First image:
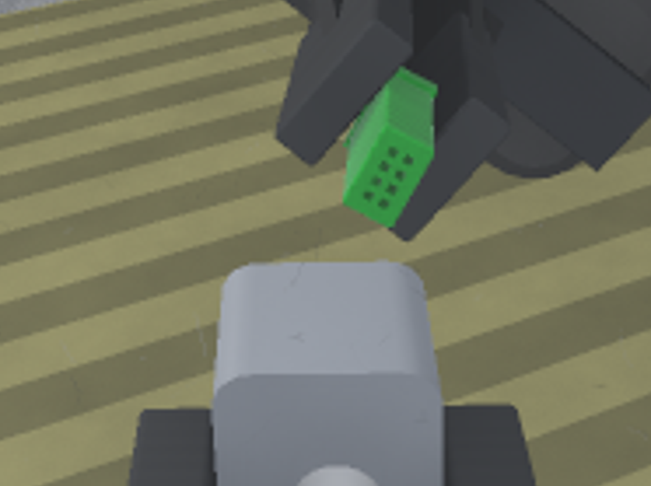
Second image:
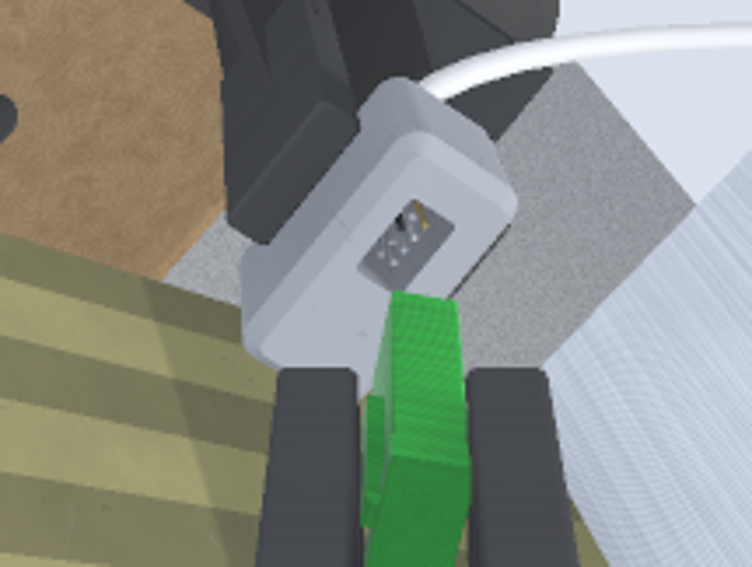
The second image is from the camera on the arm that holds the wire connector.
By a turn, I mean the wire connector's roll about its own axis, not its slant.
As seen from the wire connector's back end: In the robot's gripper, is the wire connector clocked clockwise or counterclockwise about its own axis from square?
Clockwise

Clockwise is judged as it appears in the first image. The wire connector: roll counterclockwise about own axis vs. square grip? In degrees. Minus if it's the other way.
12
